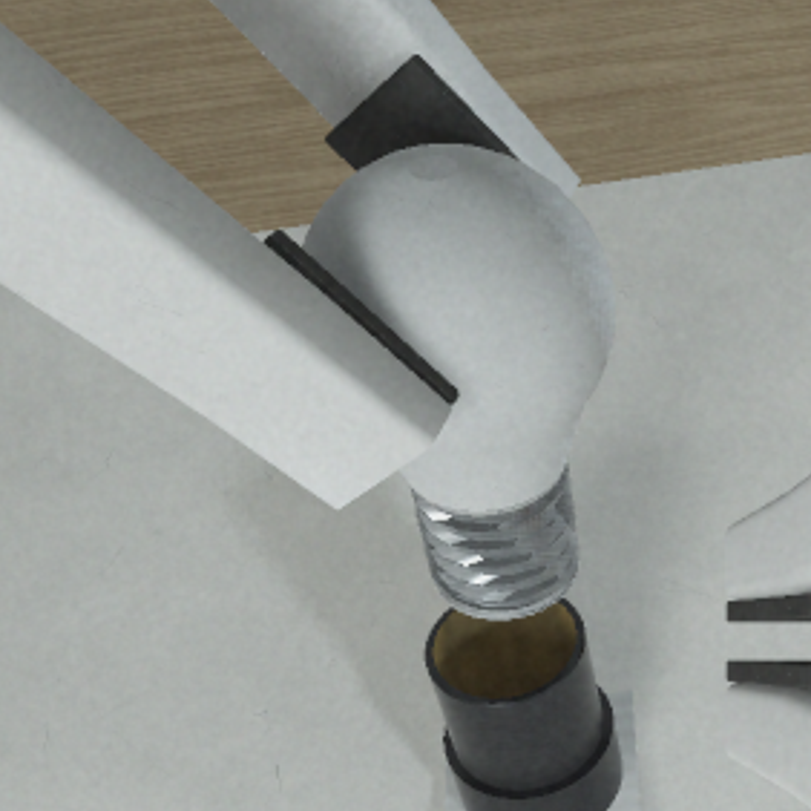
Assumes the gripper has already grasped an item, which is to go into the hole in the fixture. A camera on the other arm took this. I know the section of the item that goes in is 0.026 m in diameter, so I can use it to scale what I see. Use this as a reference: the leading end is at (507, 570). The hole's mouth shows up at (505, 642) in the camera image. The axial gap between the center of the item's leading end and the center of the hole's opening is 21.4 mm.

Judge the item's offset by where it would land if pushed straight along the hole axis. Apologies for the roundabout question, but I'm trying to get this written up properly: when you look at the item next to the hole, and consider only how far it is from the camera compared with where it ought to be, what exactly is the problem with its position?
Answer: It's too close to the camera
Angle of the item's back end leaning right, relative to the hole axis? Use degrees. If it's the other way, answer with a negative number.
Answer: 3
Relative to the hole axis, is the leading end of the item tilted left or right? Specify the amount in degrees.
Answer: Left, 3 deg
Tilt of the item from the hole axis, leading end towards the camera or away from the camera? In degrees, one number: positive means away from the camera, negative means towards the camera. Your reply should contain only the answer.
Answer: -1
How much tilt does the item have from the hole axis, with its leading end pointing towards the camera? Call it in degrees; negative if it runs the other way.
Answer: 1
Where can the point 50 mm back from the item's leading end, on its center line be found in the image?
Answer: (463, 333)
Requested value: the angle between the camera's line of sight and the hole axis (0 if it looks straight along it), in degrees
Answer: 42 deg
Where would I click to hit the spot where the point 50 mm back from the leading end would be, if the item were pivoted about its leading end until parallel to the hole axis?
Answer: (448, 341)
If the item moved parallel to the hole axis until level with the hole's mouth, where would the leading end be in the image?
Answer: (527, 648)
